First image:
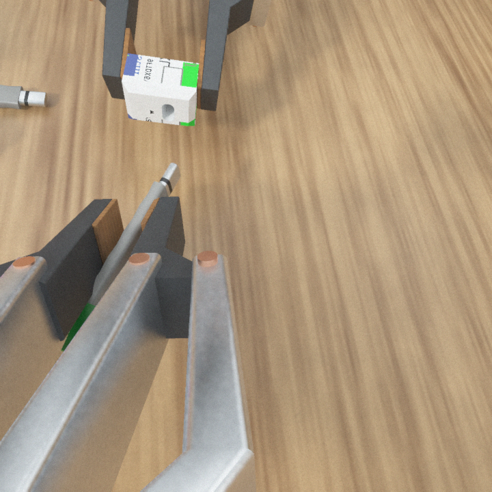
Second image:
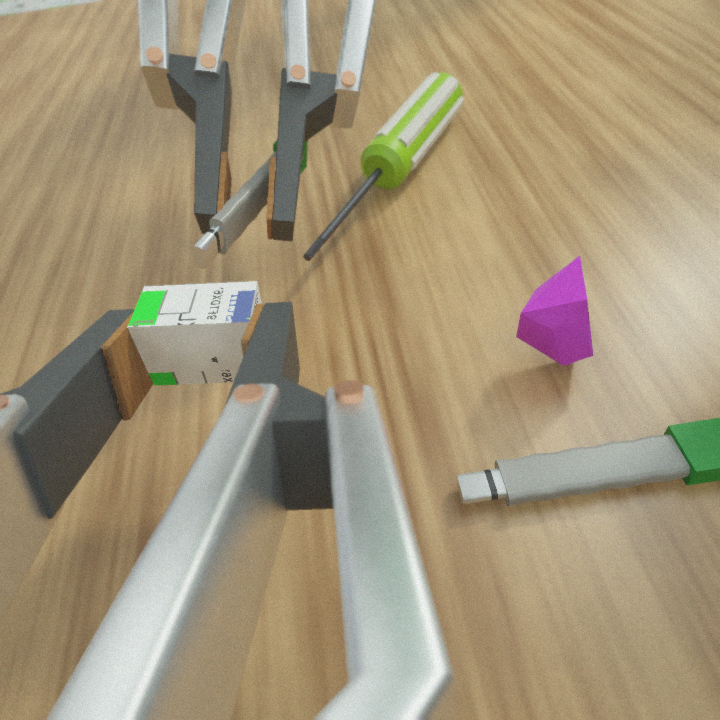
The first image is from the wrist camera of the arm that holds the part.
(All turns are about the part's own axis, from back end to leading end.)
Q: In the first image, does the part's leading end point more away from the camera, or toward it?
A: away
